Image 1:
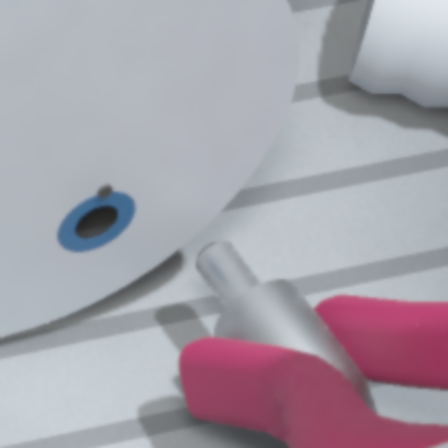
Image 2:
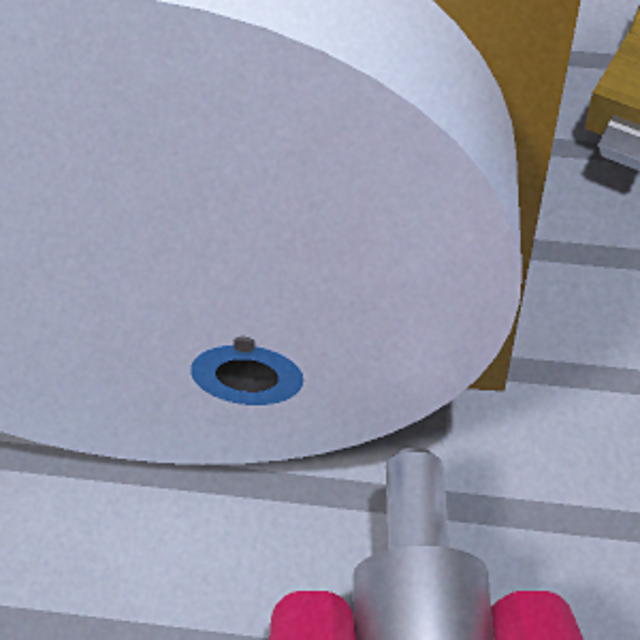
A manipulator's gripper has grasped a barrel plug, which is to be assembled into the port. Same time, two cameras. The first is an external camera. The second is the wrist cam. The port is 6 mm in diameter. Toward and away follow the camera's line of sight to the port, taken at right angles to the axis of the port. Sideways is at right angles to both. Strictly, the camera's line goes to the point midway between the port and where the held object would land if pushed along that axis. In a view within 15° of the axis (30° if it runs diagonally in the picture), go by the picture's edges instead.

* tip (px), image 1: [210, 252]
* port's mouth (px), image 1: [96, 221]
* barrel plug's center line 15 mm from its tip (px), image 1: [272, 336]
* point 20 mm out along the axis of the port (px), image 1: [166, 338]
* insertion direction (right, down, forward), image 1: [-0.33, -0.73, 0.60]
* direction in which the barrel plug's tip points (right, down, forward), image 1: [-0.40, -0.71, 0.57]
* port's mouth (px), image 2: [247, 375]
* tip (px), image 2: [413, 457]
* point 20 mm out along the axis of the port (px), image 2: [218, 593]
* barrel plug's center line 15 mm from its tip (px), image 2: [423, 621]
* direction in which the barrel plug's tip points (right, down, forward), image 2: [0.00, -0.69, 0.72]
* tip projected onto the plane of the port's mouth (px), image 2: [414, 427]
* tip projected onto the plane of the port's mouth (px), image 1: [200, 235]
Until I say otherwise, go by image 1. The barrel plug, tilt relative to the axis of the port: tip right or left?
left
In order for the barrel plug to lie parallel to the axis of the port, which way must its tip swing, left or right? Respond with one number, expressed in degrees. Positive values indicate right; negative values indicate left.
3.6
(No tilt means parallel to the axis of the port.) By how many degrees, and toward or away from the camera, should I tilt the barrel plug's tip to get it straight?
2.5 degrees, away from the camera.
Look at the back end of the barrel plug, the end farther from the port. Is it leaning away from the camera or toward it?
Away
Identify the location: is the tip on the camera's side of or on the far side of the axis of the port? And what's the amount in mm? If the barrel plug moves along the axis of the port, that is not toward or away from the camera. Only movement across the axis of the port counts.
far side, 14.6 mm
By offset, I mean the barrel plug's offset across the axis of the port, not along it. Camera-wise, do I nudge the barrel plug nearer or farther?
nearer
